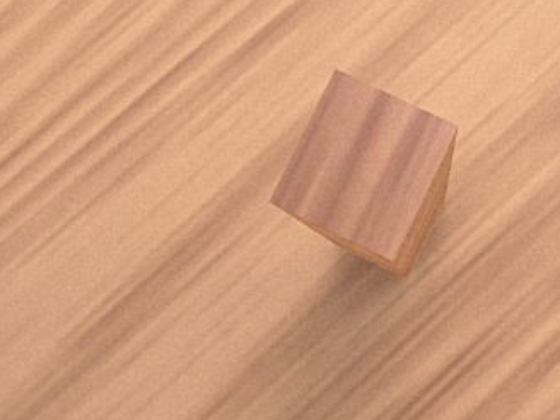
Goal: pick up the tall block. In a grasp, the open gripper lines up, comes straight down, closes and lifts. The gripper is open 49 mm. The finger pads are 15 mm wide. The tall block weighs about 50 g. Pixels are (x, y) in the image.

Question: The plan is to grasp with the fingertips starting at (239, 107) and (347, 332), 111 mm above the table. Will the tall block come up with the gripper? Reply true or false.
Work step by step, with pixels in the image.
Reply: Way in: clear.
The fingers overlap it by 14 mm from their tips.
They meet a corner or a slope.
That's too steep for friction to hold.
Answer: false
